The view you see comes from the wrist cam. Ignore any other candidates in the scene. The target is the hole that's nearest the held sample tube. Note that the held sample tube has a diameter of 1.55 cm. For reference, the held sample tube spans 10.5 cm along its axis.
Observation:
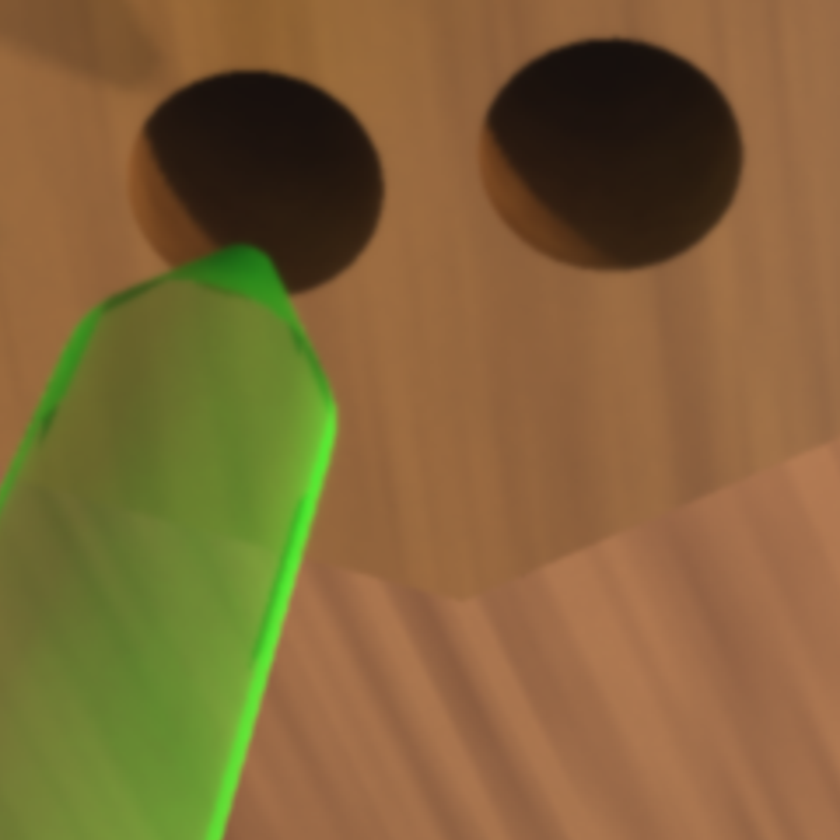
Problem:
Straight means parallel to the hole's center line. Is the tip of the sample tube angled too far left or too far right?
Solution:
Too far right
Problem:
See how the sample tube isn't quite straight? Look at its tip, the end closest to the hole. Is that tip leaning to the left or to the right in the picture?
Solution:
Right
